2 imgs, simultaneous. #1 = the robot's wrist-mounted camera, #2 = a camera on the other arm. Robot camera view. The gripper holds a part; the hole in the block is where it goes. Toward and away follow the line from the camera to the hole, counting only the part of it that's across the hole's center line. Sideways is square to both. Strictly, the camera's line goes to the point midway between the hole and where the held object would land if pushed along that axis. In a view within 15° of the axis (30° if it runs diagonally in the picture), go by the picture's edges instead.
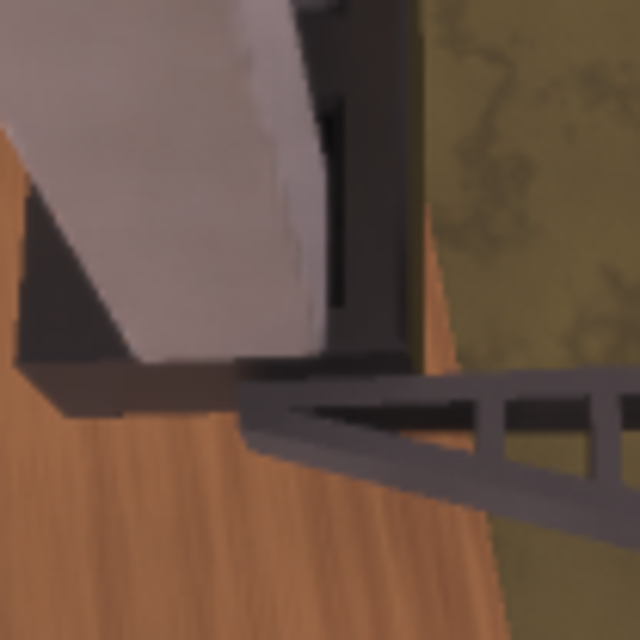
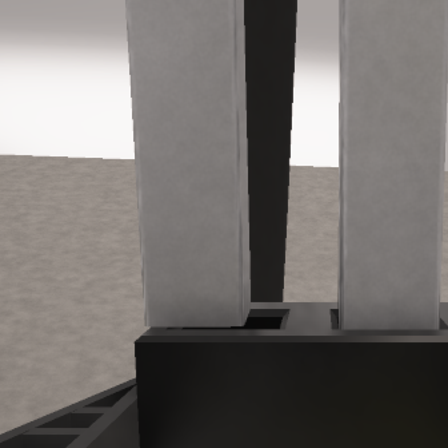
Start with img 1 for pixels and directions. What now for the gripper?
Move the part 3 mm right and 6 mm away from the camera. Then push it straight in.
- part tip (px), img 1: (231, 263)
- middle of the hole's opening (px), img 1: (233, 202)
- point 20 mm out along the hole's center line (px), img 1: (205, 141)
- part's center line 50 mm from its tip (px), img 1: (173, 103)
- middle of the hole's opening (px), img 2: (232, 318)
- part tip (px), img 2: (200, 315)
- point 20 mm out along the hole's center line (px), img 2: (230, 223)
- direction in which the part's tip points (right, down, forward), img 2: [0.00, 0.97, 0.23]
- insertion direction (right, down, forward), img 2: [0.00, 0.98, 0.19]
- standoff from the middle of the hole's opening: 1 mm
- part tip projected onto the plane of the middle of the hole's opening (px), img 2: (201, 318)
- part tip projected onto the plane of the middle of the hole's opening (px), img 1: (232, 264)
